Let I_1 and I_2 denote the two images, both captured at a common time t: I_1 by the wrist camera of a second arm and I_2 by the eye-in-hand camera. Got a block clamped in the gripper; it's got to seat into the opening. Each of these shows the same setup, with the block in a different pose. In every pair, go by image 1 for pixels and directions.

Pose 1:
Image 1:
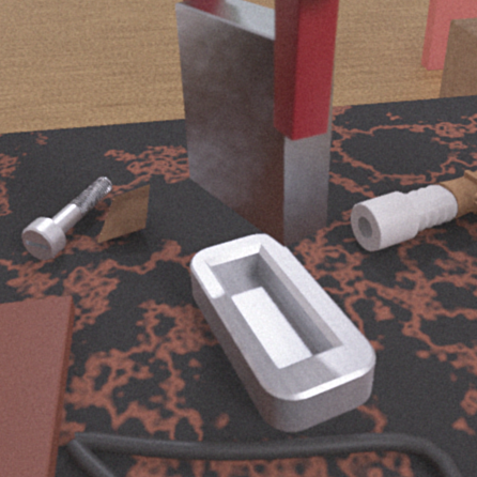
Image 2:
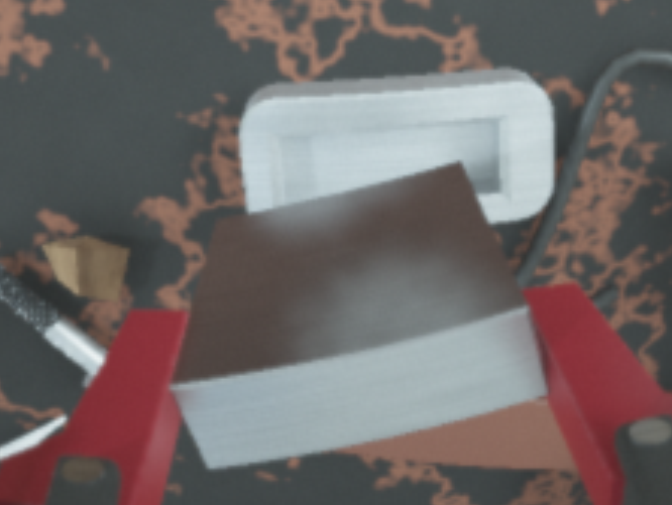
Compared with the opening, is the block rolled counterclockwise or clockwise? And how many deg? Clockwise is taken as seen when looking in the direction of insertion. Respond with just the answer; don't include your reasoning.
Counterclockwise, 11.7°
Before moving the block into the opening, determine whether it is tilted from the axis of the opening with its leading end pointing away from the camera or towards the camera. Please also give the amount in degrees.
Towards, 0.2°
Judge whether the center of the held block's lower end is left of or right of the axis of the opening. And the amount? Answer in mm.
Left, 4 mm
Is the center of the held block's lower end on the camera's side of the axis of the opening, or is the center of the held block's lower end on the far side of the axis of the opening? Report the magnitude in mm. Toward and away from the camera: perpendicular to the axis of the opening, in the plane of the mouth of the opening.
Far side, 10 mm
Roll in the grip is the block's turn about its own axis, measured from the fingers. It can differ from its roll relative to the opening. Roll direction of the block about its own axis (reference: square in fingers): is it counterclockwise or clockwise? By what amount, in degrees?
Counterclockwise, 11.7°
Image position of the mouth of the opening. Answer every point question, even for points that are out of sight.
[267, 298]

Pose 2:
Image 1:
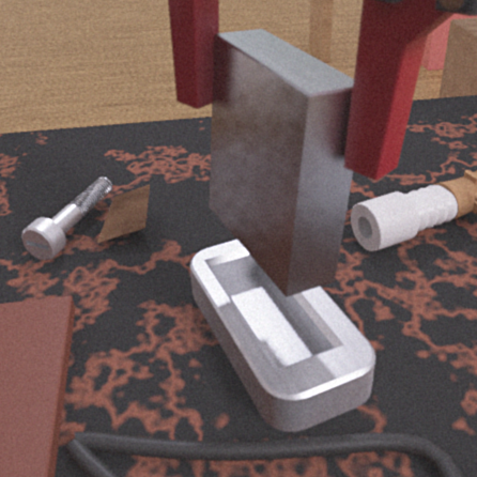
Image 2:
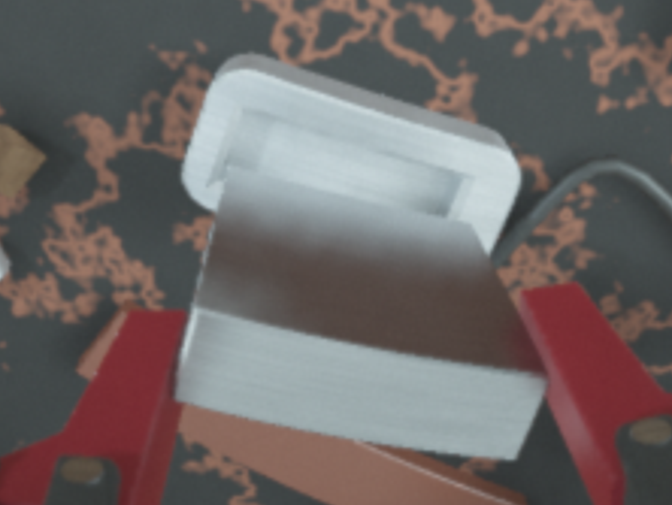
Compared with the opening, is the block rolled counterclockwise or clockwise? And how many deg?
Counterclockwise, 3.0°
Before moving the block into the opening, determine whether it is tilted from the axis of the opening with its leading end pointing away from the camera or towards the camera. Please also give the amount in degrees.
Towards, 0.9°
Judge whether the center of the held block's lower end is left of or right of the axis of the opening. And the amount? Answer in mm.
0 mm
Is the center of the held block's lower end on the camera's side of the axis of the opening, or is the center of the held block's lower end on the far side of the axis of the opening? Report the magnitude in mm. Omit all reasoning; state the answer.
0 mm
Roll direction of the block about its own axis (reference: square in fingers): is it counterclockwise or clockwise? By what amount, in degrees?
Clockwise, 19.5°
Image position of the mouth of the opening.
[267, 298]
